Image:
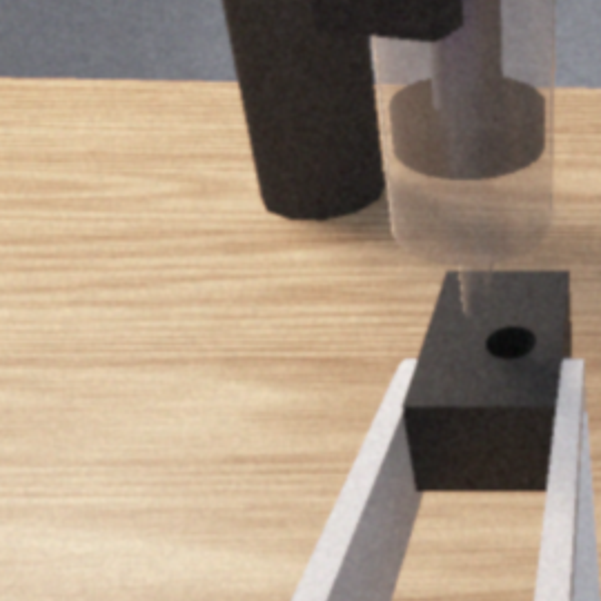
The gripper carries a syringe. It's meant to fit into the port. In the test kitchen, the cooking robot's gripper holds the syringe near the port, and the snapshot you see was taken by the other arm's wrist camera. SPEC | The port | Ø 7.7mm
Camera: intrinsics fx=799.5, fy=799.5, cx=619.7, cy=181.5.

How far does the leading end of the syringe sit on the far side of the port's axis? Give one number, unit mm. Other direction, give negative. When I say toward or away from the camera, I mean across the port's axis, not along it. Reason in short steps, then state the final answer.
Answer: Tip at (477, 311), port at (510, 342)
Gap along the axis ≈ 4.7 mm
Pushed straight in, it lands at (480, 335)
Its miss has a component of 10.0 px away from the camera
Scale that way ≈ 4.21 px/mm
Offset = 10.0 / 4.21 = 2.4 mm
=> 2.4
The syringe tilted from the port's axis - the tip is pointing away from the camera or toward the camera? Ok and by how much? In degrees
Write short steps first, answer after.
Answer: If it were straight, the syringe would be seen about 53° from end-on
It's seen about 52° from end-on
Its rear end leans 53 - 52 = 1° toward the camera, so its tip points away from the camera
=> 1 degree away
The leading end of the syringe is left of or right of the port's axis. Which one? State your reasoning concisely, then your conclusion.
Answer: Tip at (477, 311), port at (510, 342)
Gap along the axis ≈ 4.7 mm
Pushed straight in, it lands at (480, 335)
Its miss has a component of 29.8 px left
Scale that way ≈ 6.71 px/mm
Offset = 29.8 / 6.71 = 4.4 mm
=> Left
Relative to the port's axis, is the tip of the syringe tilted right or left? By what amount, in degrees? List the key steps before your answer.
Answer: Tip at (477, 311)
30 mm back along its center line: (469, 129)
If it were straight, that would be at (458, 128)
The difference has a component of 11.1 px right
At about 7.74 px/mm, that's 11.1 / 7.74 = 1.4 mm
Its rear end leans asin(1.4 / 30) = 3° that way, so its tip points left
=> 3 degrees left
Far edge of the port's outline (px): (508, 326)
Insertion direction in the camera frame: [0.00, 0.88, 0.47]
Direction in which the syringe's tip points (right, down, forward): [-0.05, 0.87, 0.49]
